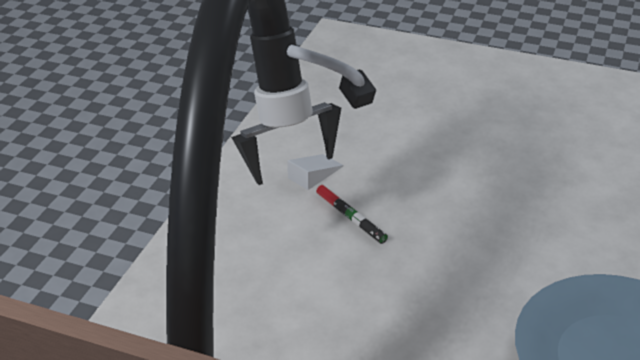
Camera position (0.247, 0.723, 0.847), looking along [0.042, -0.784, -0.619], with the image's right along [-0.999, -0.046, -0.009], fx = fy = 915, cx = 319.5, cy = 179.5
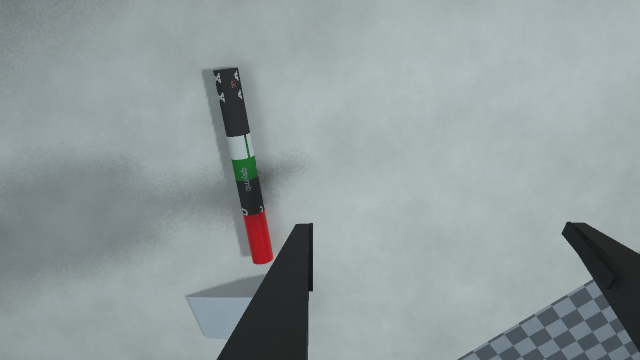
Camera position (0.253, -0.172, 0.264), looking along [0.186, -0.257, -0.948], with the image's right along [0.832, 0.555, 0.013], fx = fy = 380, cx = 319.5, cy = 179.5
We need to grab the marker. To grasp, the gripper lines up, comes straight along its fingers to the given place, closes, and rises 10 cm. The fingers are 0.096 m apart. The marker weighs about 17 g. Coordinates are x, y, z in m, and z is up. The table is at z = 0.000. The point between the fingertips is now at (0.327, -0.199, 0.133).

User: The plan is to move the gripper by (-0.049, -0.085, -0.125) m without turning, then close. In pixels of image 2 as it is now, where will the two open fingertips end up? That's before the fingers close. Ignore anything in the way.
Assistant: (192, 208) and (325, 208)

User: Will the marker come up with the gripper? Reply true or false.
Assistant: true
